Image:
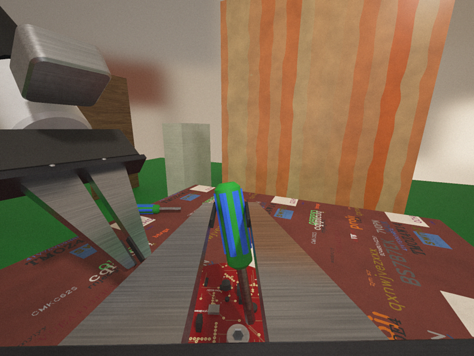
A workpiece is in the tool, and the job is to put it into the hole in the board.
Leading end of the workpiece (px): (250, 321)
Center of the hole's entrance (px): (238, 334)
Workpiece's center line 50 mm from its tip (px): (237, 245)
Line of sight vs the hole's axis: 37 degrees
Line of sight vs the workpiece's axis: 51 degrees
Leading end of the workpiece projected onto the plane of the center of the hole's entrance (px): (250, 327)
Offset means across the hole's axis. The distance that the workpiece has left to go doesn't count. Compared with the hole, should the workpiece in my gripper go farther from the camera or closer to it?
It should go closer to the camera.
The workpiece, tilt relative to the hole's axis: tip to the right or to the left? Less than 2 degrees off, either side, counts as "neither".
Right
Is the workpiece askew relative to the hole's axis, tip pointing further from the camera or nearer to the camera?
Nearer
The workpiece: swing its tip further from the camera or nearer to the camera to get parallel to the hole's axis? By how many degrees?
Further, 11 degrees
